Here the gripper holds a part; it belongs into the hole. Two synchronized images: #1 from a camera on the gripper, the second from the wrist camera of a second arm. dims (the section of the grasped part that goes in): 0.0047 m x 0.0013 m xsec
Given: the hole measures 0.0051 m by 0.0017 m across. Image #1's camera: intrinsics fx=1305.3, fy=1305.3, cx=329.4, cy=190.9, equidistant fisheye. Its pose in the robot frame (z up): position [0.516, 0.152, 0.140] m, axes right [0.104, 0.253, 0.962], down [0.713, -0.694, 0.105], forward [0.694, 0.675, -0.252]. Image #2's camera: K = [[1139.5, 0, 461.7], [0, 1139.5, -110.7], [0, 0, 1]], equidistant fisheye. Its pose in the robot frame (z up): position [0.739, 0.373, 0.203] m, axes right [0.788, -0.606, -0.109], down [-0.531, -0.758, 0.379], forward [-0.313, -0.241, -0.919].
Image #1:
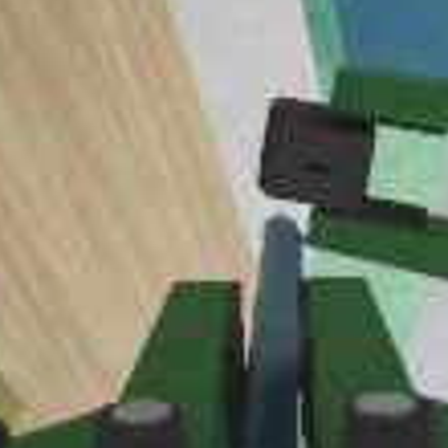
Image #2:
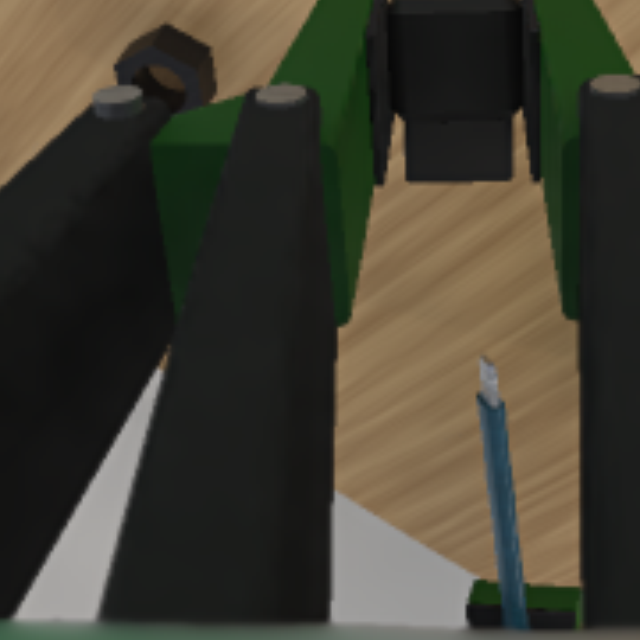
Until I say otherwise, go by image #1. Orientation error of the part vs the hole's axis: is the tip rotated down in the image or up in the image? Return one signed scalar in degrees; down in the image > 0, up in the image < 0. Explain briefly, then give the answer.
Tip at (285, 219)
50 mm back along its center line: (275, 345)
If it were straight, that would be at (287, 318)
The difference has a component of 26.5 px down in the image
At about 8.24 px/mm, that's 26.5 / 8.24 = 3.2 mm
Its tail end leans asin(3.2 / 50) = 4° that way, so its tip points up in the image
Answer: -4
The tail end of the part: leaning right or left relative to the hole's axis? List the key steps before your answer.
Tip at (285, 219)
50 mm back along its center line: (275, 345)
If it were straight, that would be at (287, 318)
The difference has a component of 11.8 px left
At about 8.68 px/mm, that's 11.8 / 8.68 = 1.4 mm
Its tail end leans asin(1.4 / 50) = 2° that way, so its tip points right
Answer: Left
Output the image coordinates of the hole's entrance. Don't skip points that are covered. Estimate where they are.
(318, 167)
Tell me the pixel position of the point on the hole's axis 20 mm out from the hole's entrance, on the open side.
(322, 191)
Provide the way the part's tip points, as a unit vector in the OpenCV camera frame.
[-0.01, -0.27, 0.96]
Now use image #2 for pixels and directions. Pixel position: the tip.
(486, 359)
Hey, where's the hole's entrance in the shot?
(460, 162)
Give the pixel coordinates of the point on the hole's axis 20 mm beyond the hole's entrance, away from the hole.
(465, 297)
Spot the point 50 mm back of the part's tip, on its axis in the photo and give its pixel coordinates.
(514, 608)
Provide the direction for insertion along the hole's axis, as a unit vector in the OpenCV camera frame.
[-0.03, -1.00, -0.08]
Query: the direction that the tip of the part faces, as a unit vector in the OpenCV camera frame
[-0.10, -0.99, -0.09]
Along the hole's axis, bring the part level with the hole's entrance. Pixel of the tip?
(479, 149)
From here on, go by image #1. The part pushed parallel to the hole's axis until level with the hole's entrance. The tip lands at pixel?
(284, 176)
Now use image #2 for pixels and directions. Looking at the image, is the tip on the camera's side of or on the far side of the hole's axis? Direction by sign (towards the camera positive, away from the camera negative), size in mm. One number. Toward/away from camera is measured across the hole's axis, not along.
-5.6
